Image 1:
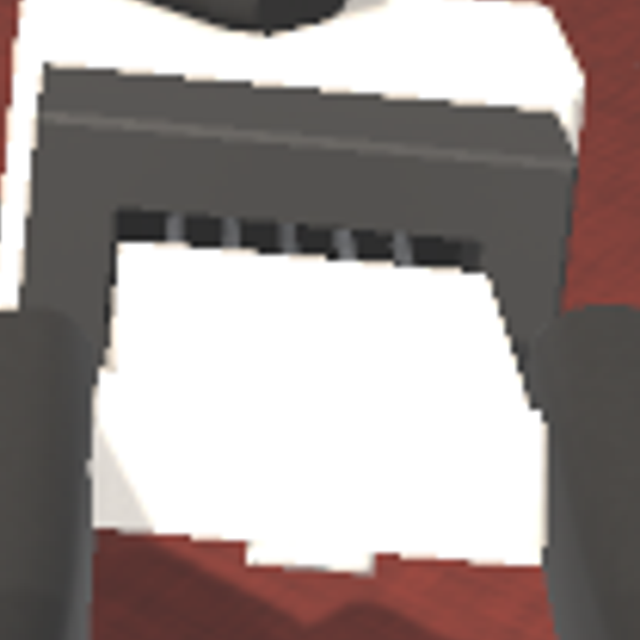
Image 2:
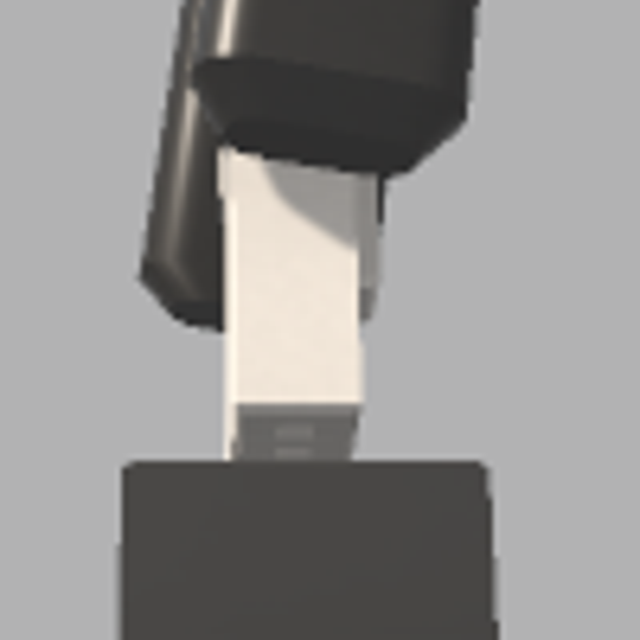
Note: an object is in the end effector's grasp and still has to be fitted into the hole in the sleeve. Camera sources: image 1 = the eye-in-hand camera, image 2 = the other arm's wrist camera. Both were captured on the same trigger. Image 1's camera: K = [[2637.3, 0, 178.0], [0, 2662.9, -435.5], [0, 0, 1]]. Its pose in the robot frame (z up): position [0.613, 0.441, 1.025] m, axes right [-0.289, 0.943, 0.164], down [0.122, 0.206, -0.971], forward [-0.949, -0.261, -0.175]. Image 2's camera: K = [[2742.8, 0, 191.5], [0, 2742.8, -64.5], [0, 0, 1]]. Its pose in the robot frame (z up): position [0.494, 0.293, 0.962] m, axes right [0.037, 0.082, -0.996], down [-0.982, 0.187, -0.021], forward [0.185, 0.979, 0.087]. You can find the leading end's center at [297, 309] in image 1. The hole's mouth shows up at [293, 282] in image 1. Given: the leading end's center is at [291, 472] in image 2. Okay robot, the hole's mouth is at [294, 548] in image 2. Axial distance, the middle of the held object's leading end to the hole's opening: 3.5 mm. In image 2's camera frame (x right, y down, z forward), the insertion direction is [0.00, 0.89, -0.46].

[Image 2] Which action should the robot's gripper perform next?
It's lined up and straight, so push it straight in.
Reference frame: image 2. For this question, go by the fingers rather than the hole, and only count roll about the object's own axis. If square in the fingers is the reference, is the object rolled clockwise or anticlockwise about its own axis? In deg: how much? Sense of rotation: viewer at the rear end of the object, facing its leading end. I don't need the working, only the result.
clockwise, 6 deg
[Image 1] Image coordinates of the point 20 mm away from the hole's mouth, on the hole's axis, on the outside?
[316, 464]
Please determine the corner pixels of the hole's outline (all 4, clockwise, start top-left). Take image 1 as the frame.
[115, 207], [483, 241], [469, 357], [104, 324]
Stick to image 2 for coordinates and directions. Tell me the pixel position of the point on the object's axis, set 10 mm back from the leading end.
[287, 267]
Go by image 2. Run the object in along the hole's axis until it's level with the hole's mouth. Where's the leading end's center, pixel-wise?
[292, 548]
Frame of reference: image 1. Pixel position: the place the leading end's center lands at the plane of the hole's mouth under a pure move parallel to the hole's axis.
[293, 281]
